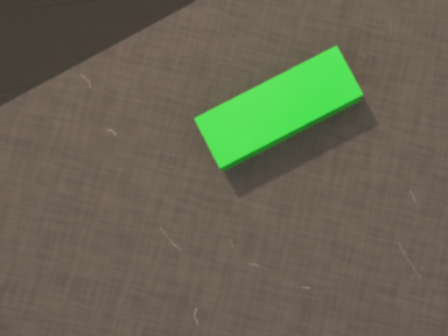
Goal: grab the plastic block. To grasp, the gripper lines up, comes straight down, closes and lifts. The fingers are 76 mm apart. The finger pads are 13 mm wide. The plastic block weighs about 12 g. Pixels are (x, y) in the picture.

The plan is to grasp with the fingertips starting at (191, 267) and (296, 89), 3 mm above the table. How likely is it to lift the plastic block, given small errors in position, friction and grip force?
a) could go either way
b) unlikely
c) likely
b
